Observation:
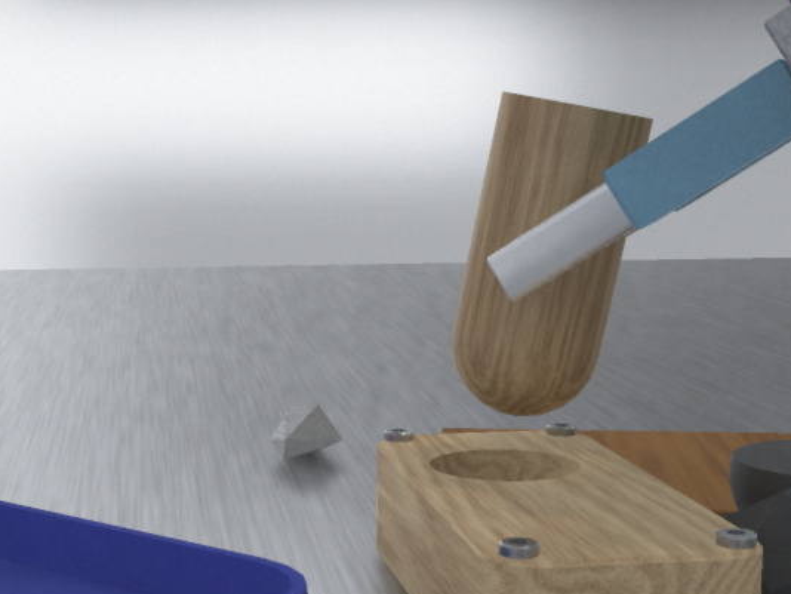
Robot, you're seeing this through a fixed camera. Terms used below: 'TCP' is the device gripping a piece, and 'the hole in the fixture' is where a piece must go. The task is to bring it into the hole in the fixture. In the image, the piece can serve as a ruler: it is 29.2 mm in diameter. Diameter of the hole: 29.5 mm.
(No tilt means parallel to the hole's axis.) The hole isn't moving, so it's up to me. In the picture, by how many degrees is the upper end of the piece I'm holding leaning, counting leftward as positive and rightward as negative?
-11°
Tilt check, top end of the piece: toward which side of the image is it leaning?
Right
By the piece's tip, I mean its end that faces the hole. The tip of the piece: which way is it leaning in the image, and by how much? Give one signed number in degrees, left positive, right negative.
11°
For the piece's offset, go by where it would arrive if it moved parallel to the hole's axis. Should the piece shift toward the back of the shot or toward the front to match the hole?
Toward the front
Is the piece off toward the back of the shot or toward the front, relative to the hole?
Toward the back
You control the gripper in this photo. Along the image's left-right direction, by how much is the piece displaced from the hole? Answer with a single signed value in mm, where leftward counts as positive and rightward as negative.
-1 mm
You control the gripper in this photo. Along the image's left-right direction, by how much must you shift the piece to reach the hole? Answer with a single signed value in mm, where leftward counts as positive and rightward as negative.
+1 mm
